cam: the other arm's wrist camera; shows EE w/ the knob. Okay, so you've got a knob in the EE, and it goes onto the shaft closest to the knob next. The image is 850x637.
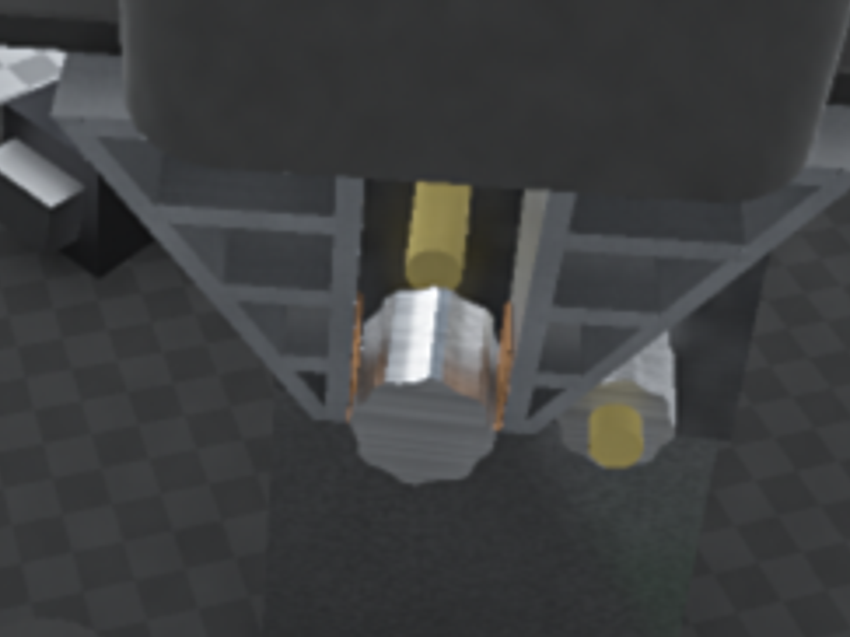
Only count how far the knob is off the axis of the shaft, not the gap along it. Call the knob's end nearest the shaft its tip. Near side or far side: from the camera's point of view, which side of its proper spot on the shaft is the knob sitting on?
Near side
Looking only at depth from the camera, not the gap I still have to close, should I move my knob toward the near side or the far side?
Toward the far side.
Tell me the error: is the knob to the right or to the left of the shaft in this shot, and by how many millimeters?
To the right, 0.8 millimeters
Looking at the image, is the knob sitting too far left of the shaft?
No
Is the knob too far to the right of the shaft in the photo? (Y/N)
Y
